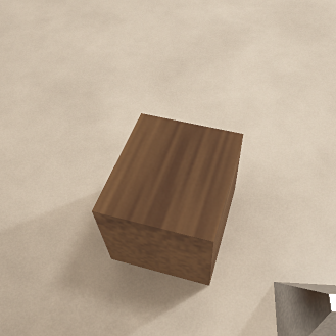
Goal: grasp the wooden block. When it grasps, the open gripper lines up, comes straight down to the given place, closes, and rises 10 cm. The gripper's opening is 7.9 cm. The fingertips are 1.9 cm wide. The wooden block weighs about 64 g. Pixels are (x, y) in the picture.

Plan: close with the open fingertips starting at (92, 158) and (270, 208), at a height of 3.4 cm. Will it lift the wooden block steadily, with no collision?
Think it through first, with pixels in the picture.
Way in: clear.
The fingers overlap it by 0.8 cm from their tips.
Width at the pads: 4.7 cm
Once gripped, the pads press on it head-on.
Weight: about 64 g
Center of mass: (174, 198), 0.0 cm horizontally from the middle of where it's gripped
The pads can hold that.
Answer: Yes.
